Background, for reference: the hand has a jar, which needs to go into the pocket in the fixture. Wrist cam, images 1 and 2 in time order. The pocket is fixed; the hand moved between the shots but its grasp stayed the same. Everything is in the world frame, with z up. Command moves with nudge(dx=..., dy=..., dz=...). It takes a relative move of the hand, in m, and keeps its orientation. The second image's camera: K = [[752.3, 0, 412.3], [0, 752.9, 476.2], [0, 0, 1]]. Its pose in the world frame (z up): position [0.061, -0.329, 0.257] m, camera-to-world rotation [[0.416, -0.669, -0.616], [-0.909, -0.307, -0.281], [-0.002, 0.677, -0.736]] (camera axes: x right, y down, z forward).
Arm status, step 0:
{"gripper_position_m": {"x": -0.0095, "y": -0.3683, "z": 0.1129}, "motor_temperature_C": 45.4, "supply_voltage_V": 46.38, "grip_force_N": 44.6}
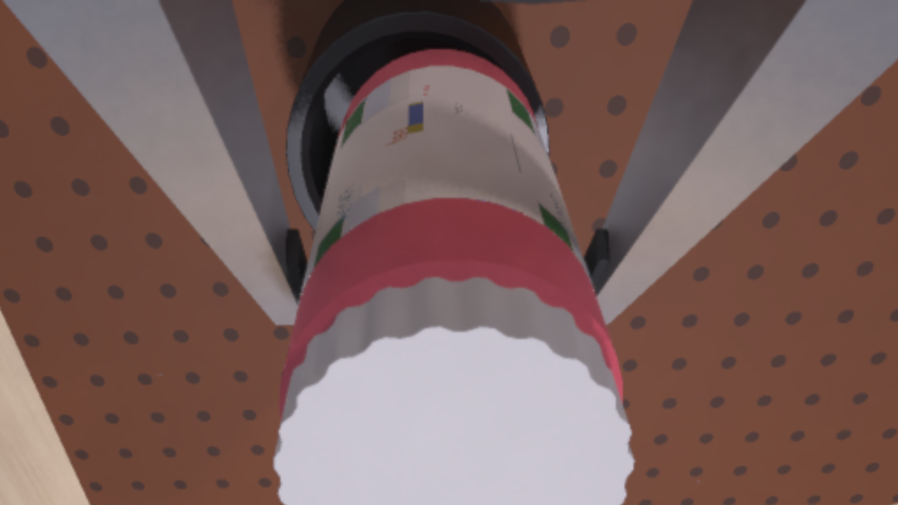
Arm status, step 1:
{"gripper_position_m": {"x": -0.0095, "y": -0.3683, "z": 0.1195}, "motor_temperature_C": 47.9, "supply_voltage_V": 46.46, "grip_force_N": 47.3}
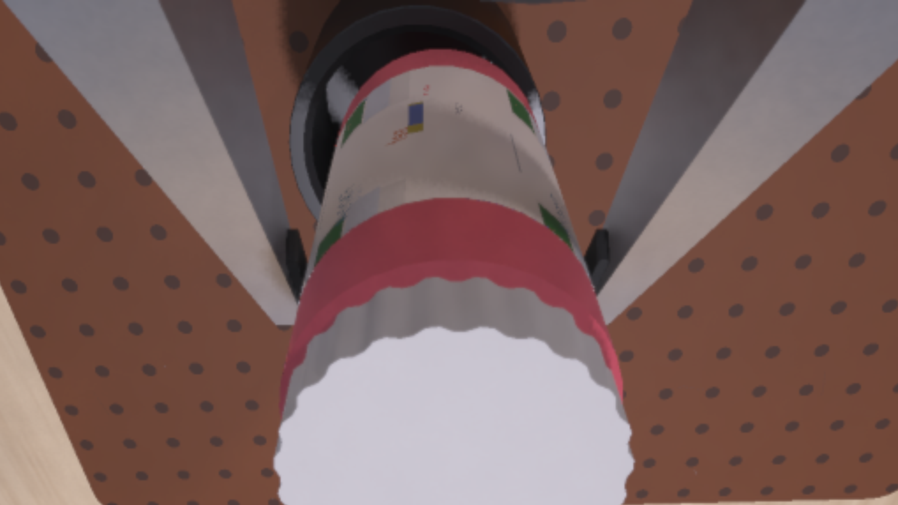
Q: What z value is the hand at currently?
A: 0.1195 m
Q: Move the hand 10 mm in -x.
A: nudge(dx=-0.0100, dy=0.0000, dz=0.0000)
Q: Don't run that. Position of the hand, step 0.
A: {"x": -0.0095, "y": -0.3683, "z": 0.1129}
